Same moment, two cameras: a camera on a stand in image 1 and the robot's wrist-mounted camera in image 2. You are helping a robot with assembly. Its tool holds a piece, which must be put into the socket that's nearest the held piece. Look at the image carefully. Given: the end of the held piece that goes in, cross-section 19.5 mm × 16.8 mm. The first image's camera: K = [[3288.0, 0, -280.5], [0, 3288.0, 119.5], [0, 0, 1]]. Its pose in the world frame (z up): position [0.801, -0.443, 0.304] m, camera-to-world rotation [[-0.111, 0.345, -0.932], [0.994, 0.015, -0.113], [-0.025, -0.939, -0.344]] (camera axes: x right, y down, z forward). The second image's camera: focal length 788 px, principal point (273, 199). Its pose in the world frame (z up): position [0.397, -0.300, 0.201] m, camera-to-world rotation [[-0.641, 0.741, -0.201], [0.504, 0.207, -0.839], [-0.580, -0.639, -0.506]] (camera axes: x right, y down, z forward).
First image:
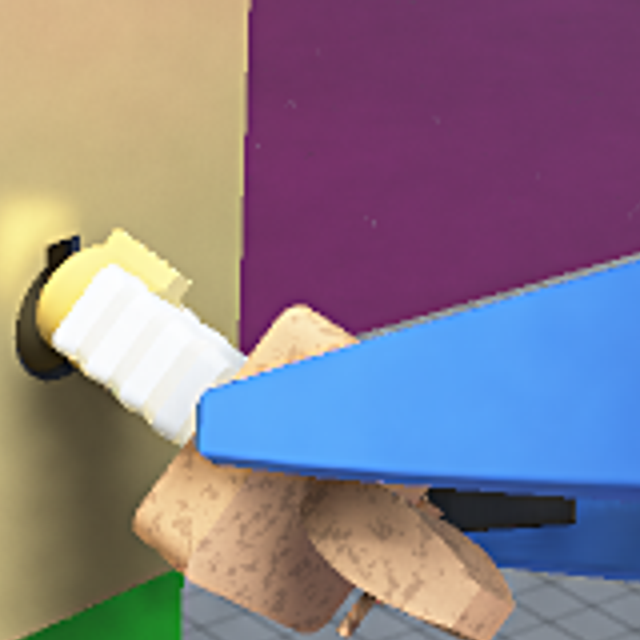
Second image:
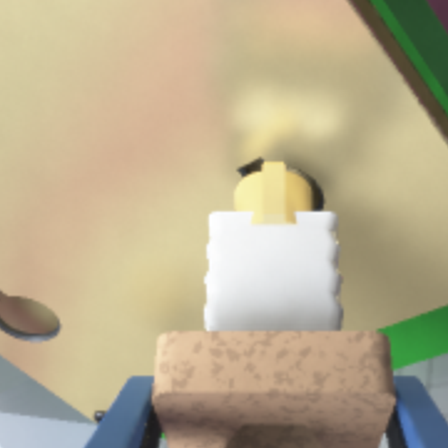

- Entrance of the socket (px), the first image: (62, 318)
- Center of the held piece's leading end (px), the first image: (79, 293)
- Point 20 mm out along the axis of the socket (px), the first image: (163, 360)
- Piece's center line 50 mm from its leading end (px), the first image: (318, 485)
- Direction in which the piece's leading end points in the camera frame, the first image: [-0.57, -0.48, 0.67]
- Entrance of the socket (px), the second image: (281, 199)
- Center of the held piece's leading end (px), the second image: (273, 191)
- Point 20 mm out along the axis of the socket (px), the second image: (273, 265)
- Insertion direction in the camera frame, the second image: [0.09, -0.67, 0.74]
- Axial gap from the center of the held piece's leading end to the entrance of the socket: 2.1 mm
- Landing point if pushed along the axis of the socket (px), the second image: (274, 185)
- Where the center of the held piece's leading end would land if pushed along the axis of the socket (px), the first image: (68, 289)
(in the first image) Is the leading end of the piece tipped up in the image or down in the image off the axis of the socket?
Up
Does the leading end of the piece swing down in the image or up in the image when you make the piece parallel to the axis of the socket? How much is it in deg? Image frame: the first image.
Down, 13°
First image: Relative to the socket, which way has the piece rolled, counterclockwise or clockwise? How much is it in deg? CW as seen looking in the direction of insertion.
Clockwise, 36°
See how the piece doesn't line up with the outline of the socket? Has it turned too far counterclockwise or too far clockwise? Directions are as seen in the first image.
clockwise
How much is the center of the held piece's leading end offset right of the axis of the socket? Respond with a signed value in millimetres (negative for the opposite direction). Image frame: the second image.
-1.9
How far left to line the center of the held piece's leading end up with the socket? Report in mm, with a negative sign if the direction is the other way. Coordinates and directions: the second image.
-1.9
